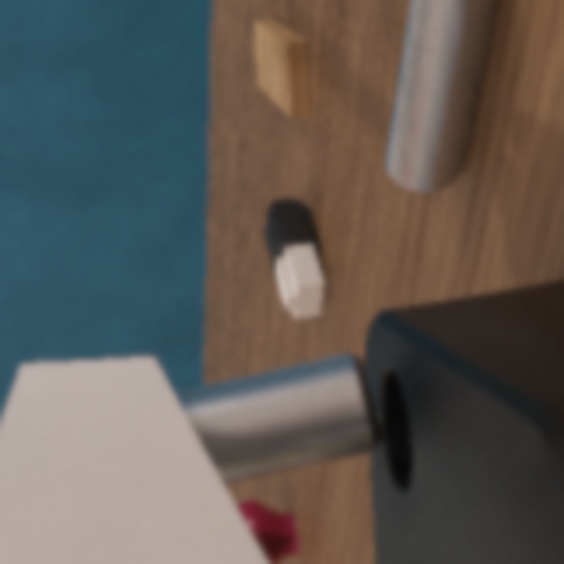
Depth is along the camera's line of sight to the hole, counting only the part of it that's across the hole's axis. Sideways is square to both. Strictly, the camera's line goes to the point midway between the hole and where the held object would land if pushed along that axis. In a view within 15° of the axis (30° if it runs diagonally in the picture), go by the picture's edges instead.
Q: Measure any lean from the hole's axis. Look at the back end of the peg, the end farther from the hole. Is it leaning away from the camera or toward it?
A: Away

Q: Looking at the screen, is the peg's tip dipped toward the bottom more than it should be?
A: No

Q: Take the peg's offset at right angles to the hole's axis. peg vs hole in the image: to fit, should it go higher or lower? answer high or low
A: low

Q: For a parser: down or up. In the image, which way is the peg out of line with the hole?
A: up

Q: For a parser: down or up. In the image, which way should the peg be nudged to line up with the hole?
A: down
